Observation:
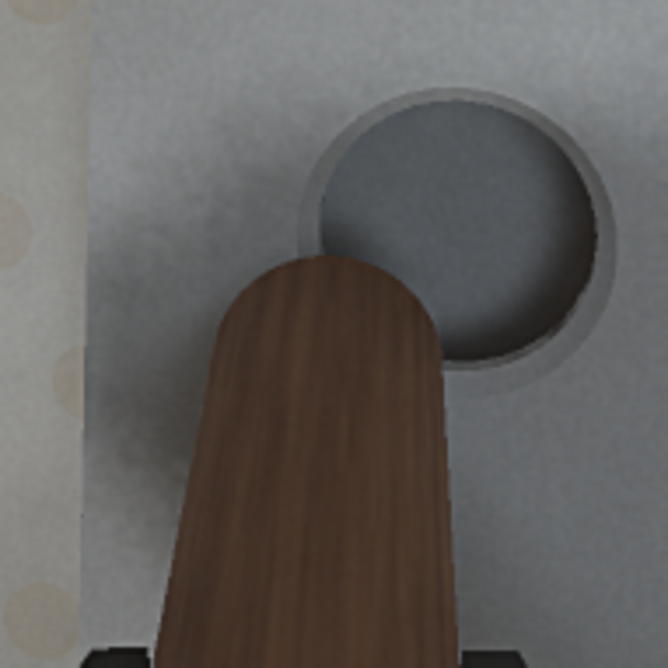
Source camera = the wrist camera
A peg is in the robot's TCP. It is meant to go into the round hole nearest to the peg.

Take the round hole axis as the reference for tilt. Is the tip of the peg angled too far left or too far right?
Too far left

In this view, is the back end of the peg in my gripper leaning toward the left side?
No

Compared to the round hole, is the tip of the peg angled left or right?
Left.

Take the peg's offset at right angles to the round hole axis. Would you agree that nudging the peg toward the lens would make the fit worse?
No

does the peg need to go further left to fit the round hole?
no
